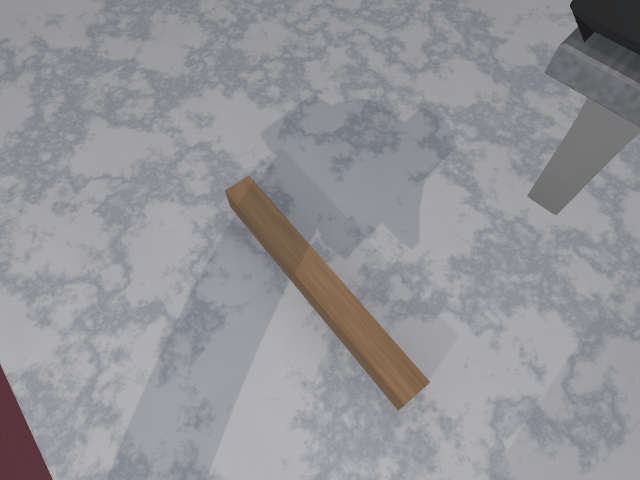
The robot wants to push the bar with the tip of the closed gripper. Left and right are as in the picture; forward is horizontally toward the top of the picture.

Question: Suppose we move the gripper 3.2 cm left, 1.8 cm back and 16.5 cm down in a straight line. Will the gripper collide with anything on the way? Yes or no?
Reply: Yes
